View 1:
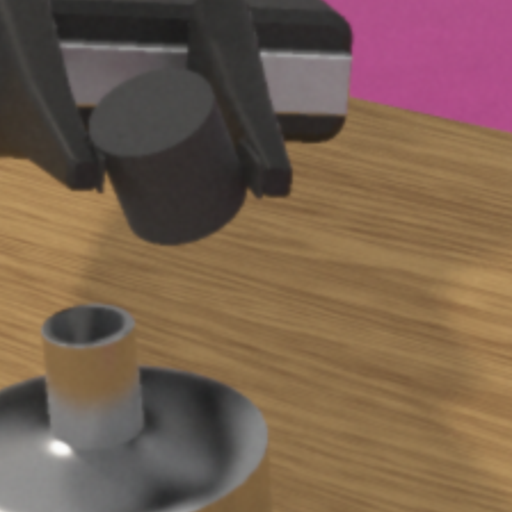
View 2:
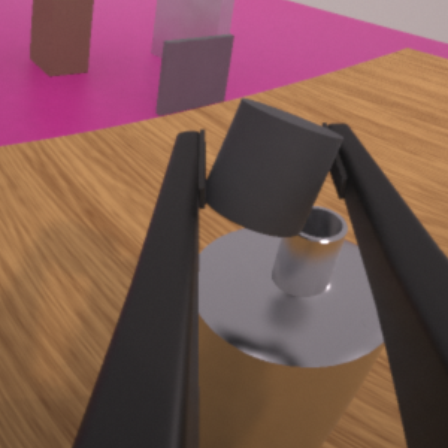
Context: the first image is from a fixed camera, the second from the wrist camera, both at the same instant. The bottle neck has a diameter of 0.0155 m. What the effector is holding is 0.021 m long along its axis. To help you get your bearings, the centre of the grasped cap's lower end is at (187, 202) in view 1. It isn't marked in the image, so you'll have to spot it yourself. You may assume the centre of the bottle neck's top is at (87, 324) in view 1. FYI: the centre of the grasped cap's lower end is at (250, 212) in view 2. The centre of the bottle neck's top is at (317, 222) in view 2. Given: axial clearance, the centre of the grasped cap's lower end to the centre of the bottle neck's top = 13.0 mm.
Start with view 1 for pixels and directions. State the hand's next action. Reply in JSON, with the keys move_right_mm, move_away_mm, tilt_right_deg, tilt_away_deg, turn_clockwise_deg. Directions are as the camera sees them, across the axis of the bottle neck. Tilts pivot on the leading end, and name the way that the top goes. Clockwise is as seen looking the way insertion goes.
{"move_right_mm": -18.4, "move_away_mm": -16.8, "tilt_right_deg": 14, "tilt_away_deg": 17, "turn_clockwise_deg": 0}
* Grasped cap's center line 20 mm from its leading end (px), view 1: (152, 115)
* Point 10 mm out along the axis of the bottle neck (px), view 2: (326, 189)
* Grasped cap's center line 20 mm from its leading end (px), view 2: (290, 122)
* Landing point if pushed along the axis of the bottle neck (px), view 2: (240, 258)
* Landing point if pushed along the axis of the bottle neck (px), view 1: (192, 271)
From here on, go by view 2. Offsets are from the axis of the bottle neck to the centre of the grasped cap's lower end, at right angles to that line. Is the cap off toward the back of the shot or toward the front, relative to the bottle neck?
Toward the front
